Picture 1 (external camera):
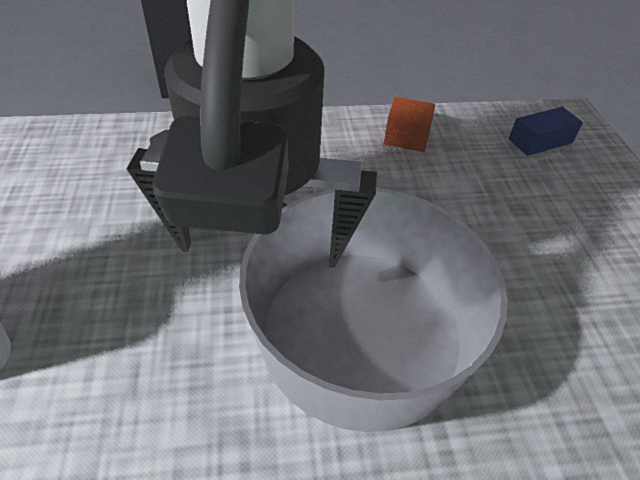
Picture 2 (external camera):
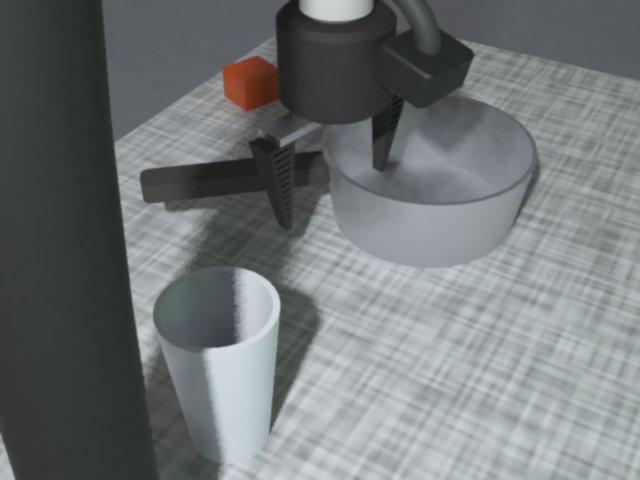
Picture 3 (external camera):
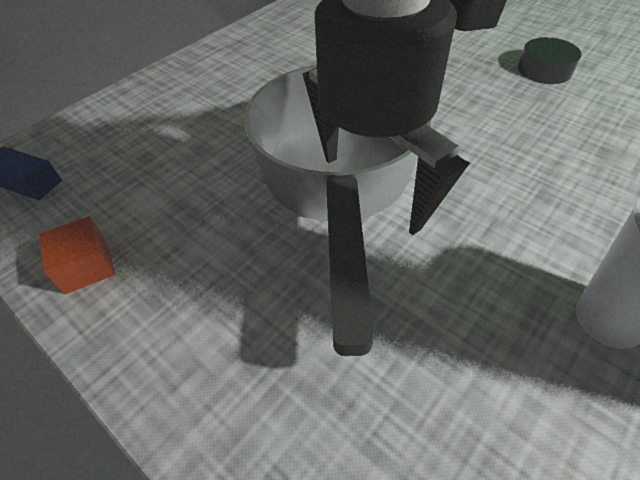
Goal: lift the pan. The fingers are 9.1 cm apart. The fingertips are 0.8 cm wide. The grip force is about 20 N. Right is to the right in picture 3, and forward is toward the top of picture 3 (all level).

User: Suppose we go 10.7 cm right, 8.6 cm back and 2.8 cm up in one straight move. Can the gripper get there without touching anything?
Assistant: No
